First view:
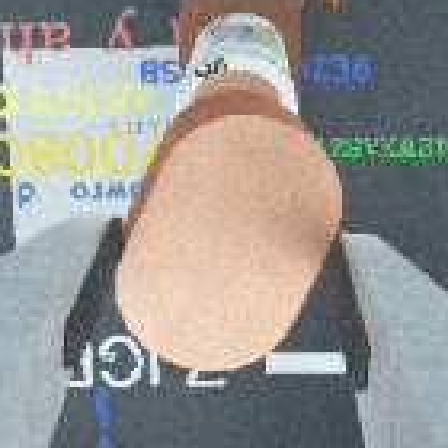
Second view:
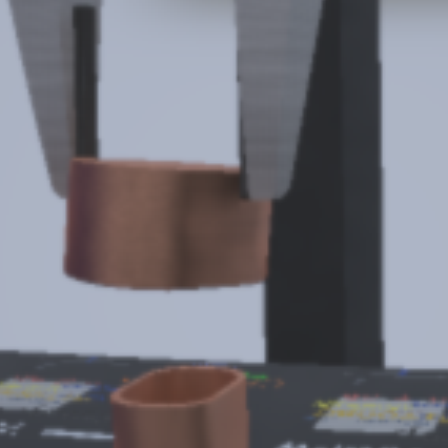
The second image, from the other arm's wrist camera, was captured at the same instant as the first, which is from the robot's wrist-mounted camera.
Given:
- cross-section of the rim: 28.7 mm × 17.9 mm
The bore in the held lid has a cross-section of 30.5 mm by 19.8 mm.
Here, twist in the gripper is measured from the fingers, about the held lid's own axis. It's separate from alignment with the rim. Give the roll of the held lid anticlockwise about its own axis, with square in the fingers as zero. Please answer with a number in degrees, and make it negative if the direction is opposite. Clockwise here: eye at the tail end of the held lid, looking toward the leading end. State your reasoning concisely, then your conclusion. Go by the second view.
Across its leading end, its midline runs from (81,282) to (241,271)
Square in the fingers, that would run from (112,288) to (211,266)
So it's rolled about 21° clockwise
Answer: -21
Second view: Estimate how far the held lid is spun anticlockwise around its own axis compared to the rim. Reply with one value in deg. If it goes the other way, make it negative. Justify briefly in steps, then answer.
Across its leading end, its midline runs from (81,282) to (241,271)
Matched to the rim, that would run from (121,289) to (203,265)
So it's rolled about 26° clockwise
Answer: -26
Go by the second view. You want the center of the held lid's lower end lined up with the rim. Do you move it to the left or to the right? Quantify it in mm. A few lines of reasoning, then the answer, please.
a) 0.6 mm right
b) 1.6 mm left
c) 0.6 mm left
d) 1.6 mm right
Leading end at (166,276), rim at (180,385)
Gap along the axis ≈ 18.0 mm
Pushed straight on, it lands at (170,383)
Its miss has a component of 9.4 px to the left
Scale that way ≈ 6.03 px/mm
Offset = 9.4 / 6.03 = 1.6 mm
Answer: d
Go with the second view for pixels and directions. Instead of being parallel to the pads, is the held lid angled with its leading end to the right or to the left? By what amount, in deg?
5 degrees left
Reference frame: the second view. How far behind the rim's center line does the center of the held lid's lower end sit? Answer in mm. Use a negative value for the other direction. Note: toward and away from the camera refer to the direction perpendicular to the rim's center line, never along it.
1.2
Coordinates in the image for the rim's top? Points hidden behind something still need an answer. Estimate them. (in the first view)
(235,170)
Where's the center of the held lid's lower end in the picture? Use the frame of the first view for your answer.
(220,203)
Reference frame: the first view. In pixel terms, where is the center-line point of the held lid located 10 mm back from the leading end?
(225,224)
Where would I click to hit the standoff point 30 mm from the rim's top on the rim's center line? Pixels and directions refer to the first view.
(232,236)
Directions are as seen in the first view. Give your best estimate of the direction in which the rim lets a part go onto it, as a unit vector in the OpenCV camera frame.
[0.03, -0.18, 0.98]
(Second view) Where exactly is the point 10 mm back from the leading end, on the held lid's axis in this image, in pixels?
(170,215)
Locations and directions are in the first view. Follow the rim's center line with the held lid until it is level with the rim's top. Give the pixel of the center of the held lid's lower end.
(224,167)
